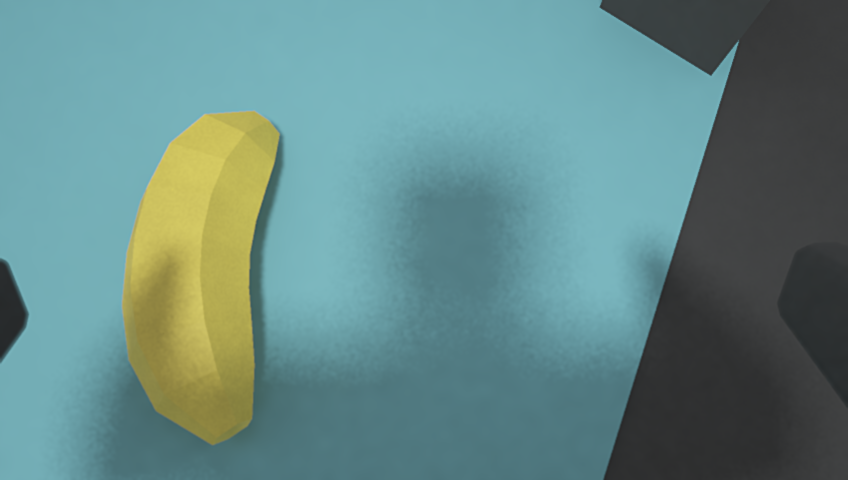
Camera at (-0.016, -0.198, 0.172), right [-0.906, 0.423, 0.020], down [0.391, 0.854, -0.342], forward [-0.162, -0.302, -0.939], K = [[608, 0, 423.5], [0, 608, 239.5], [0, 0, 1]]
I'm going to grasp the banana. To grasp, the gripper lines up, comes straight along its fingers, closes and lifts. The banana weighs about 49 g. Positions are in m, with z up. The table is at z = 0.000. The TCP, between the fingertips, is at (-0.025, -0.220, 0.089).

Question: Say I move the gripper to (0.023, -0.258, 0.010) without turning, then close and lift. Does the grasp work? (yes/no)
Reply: yes

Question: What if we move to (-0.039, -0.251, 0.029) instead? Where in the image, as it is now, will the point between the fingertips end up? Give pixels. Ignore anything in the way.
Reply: (407, 219)

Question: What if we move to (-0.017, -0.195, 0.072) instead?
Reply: (427, 478)
